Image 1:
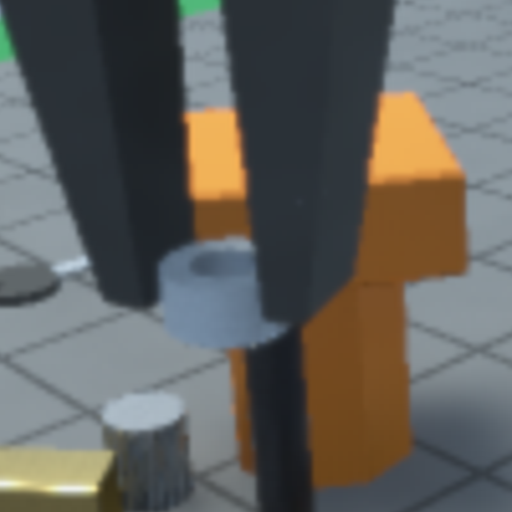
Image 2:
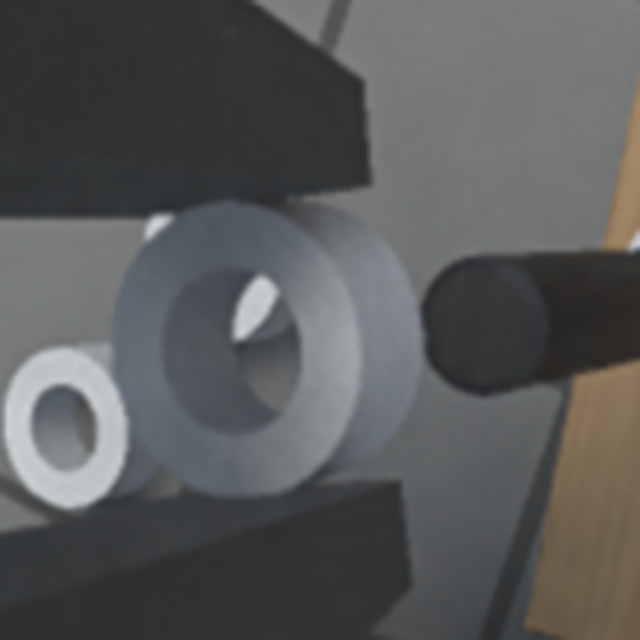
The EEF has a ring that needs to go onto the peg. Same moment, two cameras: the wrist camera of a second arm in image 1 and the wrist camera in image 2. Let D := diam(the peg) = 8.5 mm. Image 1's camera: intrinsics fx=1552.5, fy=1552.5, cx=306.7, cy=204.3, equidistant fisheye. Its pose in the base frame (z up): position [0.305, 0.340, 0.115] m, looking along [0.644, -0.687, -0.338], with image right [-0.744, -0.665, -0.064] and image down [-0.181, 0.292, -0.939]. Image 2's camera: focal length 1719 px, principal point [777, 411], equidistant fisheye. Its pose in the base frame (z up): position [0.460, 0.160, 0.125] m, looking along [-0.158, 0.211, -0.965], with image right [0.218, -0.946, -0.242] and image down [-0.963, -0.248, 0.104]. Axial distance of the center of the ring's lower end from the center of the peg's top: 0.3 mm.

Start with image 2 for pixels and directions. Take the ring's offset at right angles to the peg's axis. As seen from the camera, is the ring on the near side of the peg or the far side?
far
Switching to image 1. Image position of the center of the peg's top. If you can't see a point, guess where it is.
[268, 289]
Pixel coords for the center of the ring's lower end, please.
[228, 321]
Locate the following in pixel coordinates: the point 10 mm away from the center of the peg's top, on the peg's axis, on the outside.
[263, 222]
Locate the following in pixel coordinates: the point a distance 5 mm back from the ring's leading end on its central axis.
[226, 286]
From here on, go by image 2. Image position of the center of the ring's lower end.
[300, 339]
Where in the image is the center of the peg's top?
[476, 326]
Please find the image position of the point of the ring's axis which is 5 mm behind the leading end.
[259, 346]
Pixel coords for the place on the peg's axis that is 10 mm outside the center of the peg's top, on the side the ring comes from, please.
[401, 337]
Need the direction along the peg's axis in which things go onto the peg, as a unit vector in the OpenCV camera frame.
[0.24, -0.10, 0.96]
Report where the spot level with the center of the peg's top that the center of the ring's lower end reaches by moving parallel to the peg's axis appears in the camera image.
[303, 338]
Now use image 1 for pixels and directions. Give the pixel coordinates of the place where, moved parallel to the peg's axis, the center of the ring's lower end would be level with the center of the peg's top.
[229, 323]
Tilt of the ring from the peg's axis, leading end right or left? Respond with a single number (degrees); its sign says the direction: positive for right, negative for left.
-1
